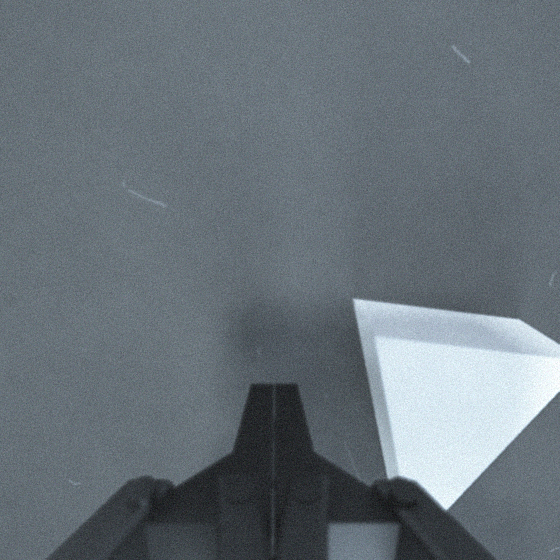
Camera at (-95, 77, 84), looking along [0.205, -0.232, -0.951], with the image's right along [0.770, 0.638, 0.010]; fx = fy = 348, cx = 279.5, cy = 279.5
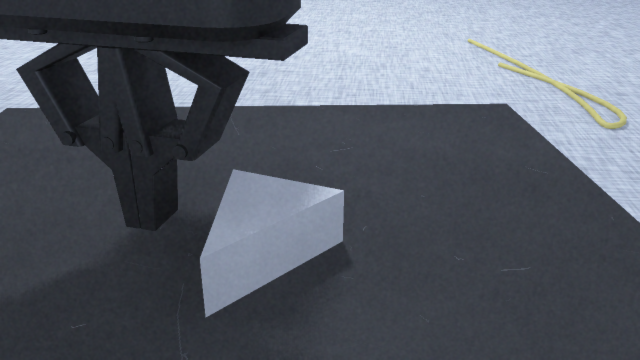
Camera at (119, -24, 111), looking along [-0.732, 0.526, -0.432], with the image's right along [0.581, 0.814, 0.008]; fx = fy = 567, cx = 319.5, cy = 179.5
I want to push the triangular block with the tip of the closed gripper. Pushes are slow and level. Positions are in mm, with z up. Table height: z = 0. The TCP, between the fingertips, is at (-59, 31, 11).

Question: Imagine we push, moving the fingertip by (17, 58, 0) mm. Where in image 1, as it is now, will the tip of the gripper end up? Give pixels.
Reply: (497, 283)

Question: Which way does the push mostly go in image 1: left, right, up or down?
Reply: right

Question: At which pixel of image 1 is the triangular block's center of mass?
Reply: (435, 395)

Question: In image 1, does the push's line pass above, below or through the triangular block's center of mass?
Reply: Above it

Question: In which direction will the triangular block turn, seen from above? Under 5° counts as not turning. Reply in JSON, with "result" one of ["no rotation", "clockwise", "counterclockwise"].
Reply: {"result": "clockwise"}
